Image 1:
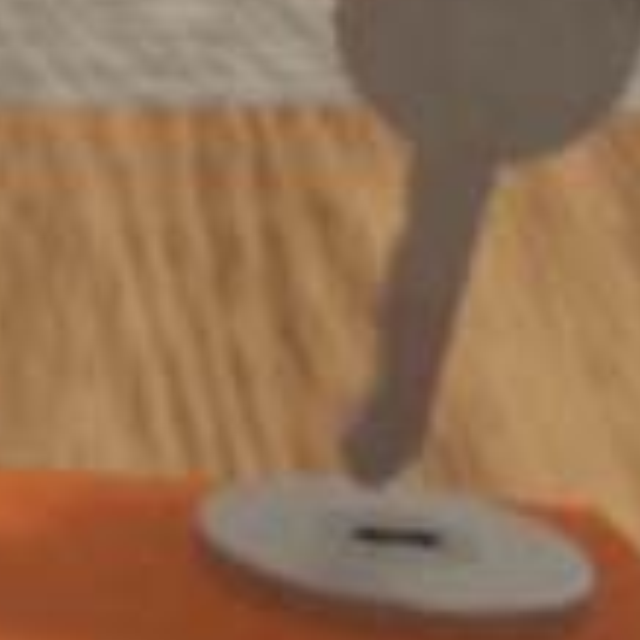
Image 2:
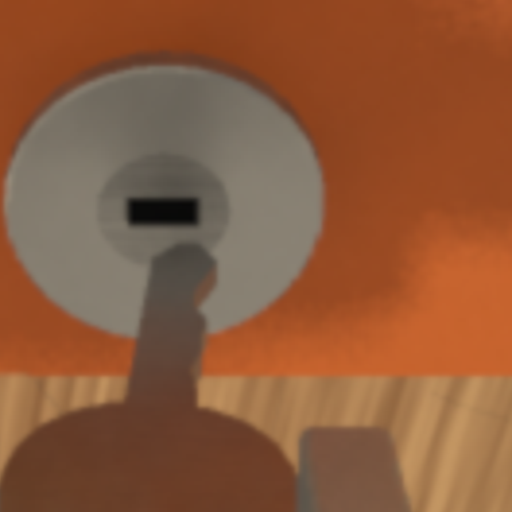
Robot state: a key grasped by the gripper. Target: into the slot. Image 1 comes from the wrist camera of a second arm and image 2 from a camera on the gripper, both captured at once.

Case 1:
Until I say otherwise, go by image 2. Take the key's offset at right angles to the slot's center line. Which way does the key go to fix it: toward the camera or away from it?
Toward the camera, 2.6 mm.

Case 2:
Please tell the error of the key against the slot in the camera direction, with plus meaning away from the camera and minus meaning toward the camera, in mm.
+2.6 mm

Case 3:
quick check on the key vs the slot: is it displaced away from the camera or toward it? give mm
away from the camera, 2.6 mm

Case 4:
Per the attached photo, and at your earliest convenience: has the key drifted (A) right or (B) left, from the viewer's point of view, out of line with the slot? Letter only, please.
A

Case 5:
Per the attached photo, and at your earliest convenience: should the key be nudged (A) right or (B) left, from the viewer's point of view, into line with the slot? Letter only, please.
B

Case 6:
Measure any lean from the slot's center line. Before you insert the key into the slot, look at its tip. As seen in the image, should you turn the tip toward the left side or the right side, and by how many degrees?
The left side, 6 degrees

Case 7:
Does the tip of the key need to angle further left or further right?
Further left

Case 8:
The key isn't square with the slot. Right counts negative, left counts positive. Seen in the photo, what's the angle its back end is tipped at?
6°
